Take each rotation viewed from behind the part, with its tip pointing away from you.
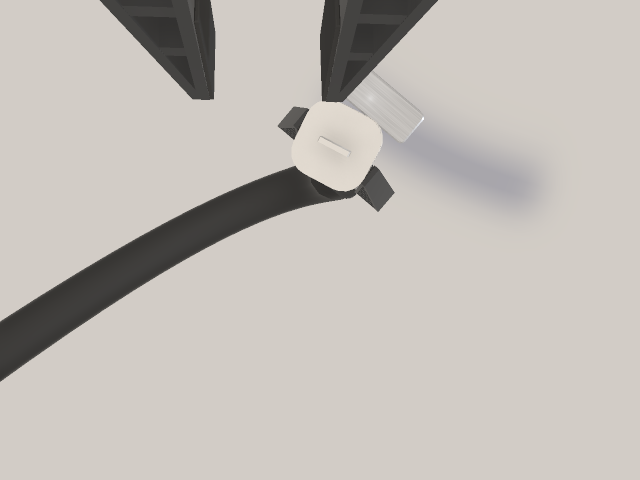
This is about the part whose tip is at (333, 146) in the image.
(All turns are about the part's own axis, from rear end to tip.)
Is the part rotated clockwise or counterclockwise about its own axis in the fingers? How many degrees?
clockwise, 12 degrees
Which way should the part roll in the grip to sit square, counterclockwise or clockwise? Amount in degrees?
counterclockwise, 12 degrees
